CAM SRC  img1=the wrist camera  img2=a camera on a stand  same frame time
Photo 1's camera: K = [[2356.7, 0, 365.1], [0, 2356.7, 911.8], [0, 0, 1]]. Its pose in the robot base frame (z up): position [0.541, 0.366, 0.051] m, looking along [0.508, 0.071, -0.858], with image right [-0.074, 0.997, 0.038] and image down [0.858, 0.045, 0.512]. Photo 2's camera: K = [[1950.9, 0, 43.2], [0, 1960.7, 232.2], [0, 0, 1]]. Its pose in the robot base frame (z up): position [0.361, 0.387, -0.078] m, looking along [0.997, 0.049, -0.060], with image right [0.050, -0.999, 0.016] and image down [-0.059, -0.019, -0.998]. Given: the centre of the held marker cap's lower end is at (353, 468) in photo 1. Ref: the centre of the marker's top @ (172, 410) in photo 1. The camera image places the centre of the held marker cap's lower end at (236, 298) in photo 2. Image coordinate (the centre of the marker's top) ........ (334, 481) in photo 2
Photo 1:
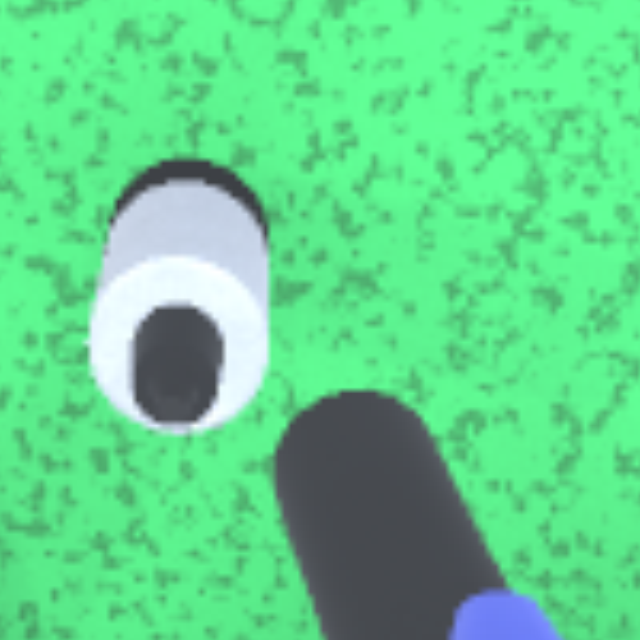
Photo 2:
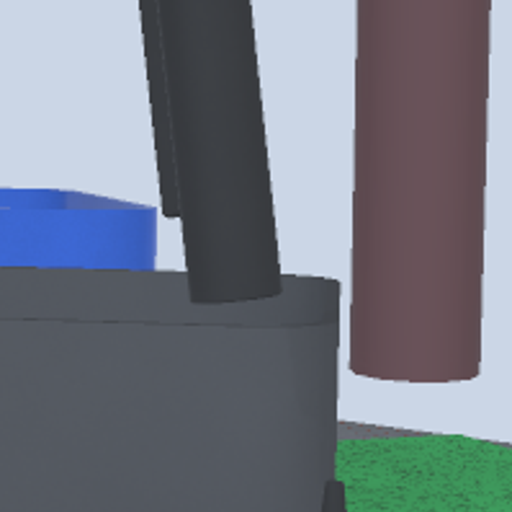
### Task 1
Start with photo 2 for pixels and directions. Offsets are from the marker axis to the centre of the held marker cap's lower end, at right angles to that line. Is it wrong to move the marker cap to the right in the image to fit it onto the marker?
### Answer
No
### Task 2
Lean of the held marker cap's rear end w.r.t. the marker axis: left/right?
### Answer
Left
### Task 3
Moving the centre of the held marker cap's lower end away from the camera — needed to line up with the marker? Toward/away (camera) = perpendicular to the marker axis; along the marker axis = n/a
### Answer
Yes
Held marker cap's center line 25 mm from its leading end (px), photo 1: (422, 631)
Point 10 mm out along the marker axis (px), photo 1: (167, 456)
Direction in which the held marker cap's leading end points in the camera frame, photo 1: [-0.16, -0.54, 0.83]
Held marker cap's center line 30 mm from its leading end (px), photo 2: (209, 49)
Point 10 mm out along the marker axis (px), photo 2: (336, 400)
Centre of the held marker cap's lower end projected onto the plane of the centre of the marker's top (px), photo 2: (232, 486)
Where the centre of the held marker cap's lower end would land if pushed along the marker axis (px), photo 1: (343, 362)
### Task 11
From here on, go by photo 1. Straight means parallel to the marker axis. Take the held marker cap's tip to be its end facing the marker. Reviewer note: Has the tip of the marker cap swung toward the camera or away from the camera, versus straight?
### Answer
The tip has swung 2° toward the camera.
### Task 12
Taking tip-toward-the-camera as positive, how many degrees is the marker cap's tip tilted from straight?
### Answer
2 degrees
